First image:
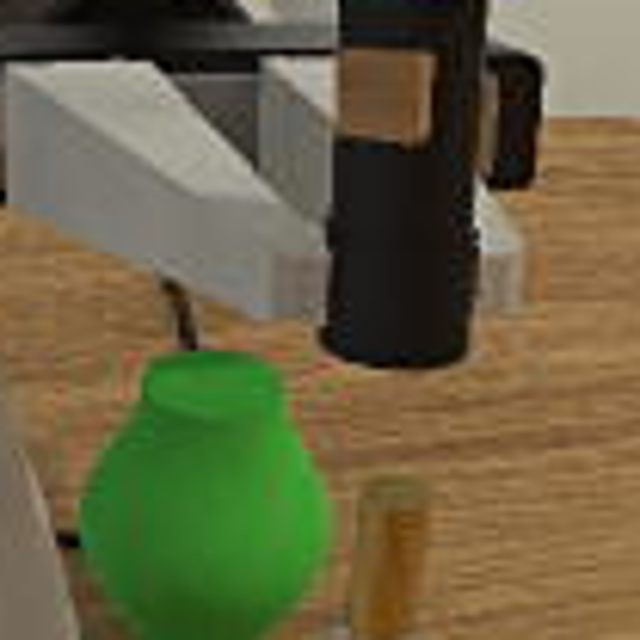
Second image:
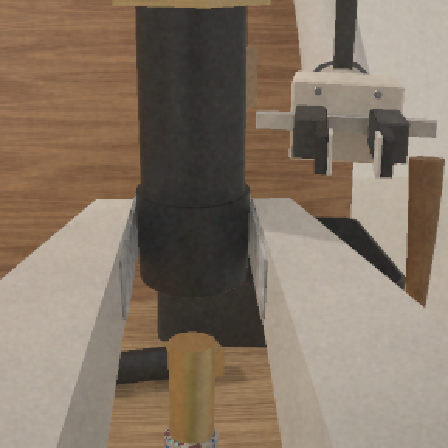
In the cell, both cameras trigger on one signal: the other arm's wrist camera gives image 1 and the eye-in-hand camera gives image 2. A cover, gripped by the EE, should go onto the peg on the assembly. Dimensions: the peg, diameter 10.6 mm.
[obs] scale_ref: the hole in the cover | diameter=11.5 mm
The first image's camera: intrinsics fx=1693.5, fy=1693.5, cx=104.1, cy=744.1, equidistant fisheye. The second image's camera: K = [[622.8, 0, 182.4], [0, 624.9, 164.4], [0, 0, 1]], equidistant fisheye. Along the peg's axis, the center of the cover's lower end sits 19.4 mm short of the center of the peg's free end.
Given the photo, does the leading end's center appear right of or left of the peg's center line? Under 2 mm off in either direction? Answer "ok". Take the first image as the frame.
left
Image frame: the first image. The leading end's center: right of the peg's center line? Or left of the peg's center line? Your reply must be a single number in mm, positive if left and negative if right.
4
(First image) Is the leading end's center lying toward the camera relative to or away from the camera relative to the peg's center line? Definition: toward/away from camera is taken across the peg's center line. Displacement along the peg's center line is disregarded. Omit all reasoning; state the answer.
away
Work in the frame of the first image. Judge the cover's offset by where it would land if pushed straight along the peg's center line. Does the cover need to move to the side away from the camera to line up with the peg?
No
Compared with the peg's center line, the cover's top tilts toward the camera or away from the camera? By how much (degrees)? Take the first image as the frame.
away, 8.5°
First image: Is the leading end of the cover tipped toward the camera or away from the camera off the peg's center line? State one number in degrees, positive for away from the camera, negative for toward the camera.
-8.5
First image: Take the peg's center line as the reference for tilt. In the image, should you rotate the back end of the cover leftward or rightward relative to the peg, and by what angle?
Rightward, 3.0°
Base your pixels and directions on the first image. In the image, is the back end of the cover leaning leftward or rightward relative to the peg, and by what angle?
Leftward, 3.0°
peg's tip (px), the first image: (398, 492)
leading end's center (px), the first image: (392, 346)
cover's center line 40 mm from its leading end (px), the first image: (410, 71)
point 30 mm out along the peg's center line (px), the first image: (424, 306)
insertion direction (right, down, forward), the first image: [-0.02, 0.75, 0.66]
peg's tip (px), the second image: (192, 341)
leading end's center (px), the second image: (193, 272)
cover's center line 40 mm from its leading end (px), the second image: (191, 73)
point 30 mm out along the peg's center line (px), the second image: (192, 211)
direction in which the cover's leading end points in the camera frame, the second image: [0.01, 0.95, 0.30]
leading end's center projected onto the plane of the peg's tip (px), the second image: (193, 358)
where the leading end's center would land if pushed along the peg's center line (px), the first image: (377, 461)
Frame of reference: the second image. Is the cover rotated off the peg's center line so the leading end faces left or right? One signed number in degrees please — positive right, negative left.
0.6
